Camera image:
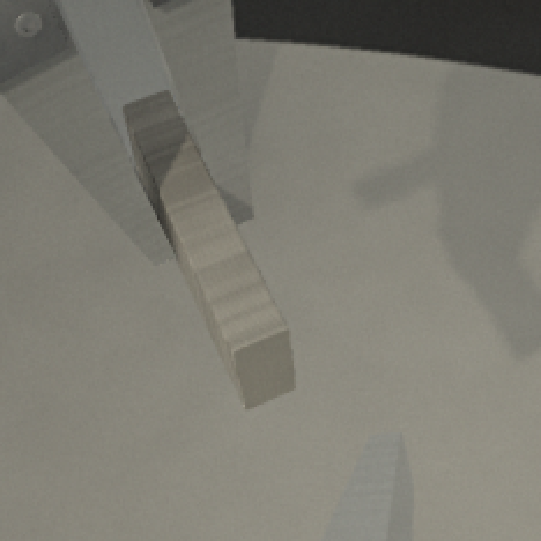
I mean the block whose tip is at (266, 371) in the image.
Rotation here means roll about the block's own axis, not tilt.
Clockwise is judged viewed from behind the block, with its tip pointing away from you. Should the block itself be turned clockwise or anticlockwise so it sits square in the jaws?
Clockwise
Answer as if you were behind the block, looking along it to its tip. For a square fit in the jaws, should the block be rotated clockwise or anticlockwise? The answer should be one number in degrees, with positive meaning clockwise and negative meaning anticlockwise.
8
